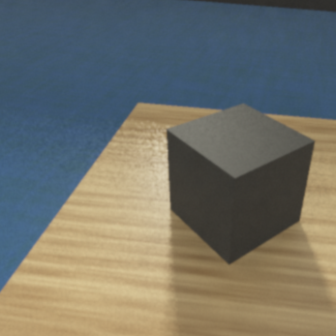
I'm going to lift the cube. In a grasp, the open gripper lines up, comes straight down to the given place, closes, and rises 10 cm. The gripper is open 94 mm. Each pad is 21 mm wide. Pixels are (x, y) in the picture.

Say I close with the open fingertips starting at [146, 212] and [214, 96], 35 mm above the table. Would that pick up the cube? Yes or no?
No
